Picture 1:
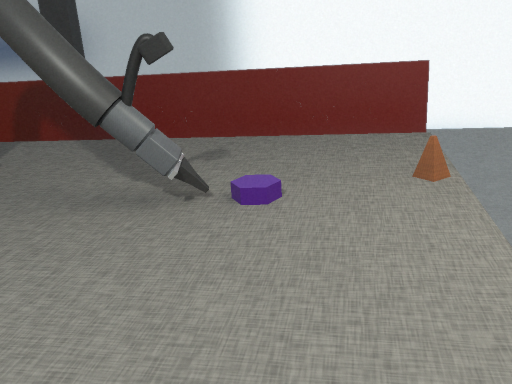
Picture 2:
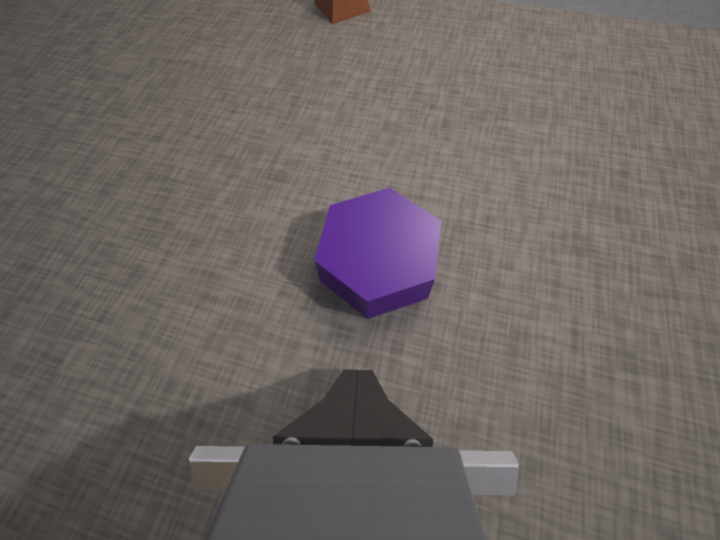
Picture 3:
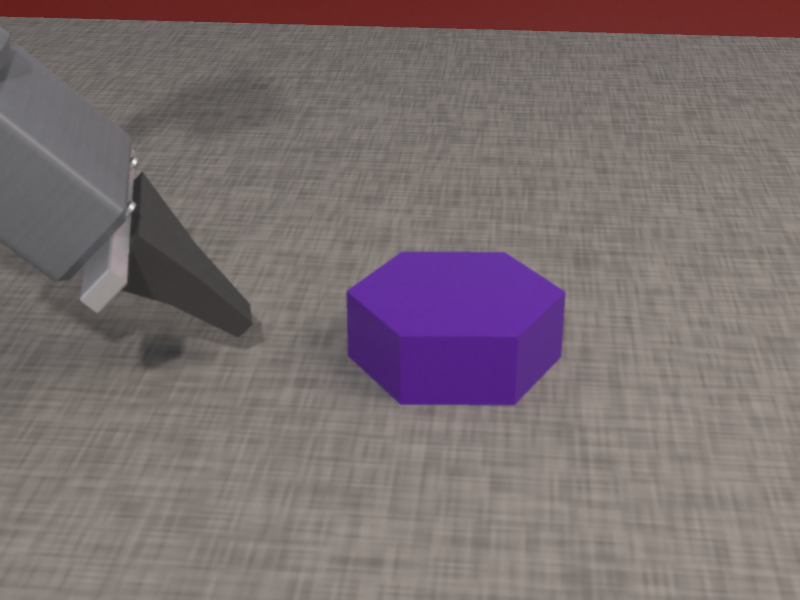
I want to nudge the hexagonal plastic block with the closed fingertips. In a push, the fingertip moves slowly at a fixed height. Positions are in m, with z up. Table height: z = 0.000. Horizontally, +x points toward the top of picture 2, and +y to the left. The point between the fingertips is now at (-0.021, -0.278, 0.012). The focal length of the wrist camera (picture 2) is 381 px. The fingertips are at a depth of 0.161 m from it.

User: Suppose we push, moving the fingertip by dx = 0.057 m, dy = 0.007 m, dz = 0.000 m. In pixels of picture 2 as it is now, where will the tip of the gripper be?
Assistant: (343, 257)

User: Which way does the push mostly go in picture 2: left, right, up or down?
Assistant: up

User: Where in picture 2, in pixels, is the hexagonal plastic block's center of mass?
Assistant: (378, 251)

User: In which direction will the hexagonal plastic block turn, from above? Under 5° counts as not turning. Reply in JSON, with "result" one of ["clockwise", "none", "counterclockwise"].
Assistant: {"result": "clockwise"}
